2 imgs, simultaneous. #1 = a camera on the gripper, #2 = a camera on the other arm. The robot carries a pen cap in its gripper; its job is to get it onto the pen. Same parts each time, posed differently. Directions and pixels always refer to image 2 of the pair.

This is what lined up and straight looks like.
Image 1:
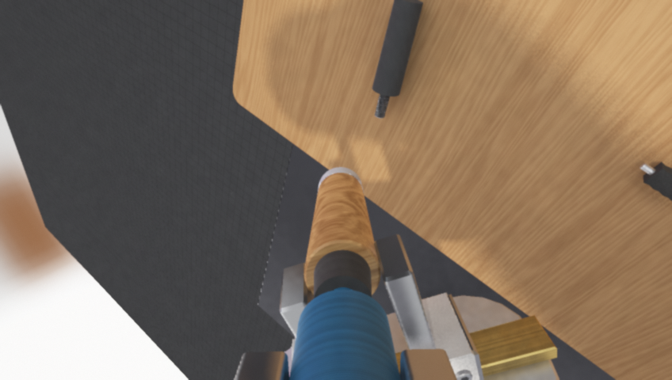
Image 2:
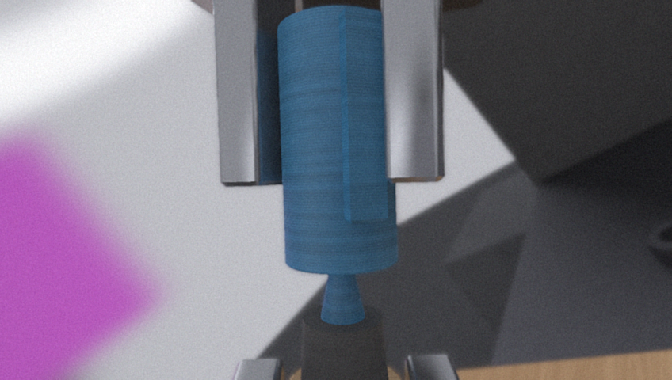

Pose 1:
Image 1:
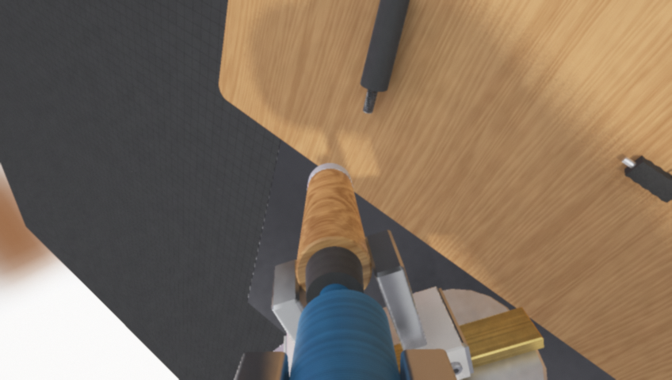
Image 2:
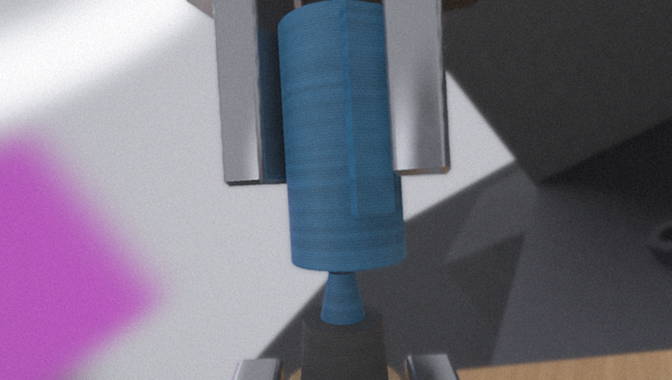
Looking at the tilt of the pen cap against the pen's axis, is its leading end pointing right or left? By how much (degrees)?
1.7° right
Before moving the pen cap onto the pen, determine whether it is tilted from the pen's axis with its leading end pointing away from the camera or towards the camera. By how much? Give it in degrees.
1.3° towards
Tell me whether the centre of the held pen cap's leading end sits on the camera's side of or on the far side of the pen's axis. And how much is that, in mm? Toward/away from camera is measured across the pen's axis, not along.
1.0 mm to the camera's side
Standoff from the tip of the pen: 2.4 mm
